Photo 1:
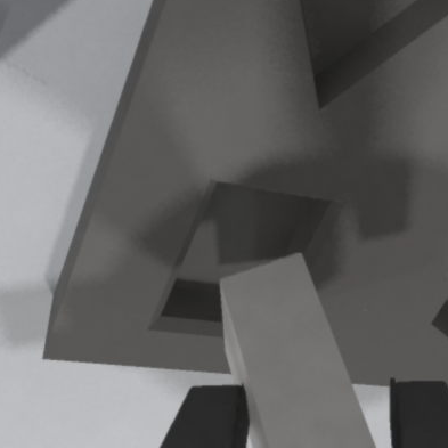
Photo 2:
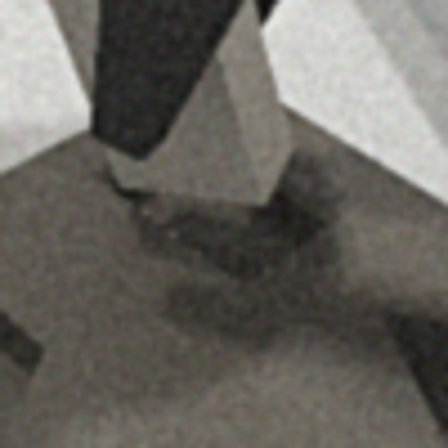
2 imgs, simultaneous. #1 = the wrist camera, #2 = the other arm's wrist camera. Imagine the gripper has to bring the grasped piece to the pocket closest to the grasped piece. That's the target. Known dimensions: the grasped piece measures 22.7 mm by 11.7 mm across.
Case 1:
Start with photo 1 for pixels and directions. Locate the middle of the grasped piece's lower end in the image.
(260, 301)
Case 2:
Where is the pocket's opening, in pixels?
(244, 267)
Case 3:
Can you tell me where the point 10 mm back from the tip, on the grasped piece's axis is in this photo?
(281, 366)
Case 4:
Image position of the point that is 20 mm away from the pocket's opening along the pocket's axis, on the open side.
(255, 385)
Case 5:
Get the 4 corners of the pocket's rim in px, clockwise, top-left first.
(217, 189), (333, 208), (267, 335), (159, 324)
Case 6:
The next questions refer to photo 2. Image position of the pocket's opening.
(216, 195)
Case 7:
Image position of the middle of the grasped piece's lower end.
(208, 168)
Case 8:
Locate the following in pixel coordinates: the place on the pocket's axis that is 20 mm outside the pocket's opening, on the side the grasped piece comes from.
(223, 84)
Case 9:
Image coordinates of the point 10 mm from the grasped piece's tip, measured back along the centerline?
(191, 118)
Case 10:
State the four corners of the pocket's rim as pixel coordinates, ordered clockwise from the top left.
(104, 174), (193, 126), (330, 217), (243, 275)
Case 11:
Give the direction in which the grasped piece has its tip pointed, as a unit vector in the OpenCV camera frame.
[0.19, 0.78, 0.60]
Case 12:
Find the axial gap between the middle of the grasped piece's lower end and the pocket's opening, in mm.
6.1
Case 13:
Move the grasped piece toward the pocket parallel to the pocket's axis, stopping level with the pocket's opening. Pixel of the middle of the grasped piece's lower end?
(206, 201)
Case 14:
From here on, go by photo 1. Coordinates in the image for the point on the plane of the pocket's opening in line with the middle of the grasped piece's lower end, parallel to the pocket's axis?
(256, 269)
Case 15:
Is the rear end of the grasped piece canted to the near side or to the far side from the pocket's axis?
far side
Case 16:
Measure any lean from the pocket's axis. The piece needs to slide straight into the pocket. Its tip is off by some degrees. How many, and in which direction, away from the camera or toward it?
13.2 degrees, toward the camera.
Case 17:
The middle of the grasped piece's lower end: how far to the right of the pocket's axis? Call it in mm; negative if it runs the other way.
1.8
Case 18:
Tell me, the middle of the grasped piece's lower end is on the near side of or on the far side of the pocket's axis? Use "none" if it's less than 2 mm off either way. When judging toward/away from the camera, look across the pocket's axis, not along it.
none
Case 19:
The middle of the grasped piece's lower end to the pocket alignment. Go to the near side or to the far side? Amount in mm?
0.9 mm to the near side
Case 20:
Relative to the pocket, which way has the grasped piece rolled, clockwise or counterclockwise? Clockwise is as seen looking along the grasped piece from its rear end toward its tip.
counterclockwise
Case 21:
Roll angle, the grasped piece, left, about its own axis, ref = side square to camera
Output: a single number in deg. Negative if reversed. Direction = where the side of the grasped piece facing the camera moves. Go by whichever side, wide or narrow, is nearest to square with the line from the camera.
-8.1
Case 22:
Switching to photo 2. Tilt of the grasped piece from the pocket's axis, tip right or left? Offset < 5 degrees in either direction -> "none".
right
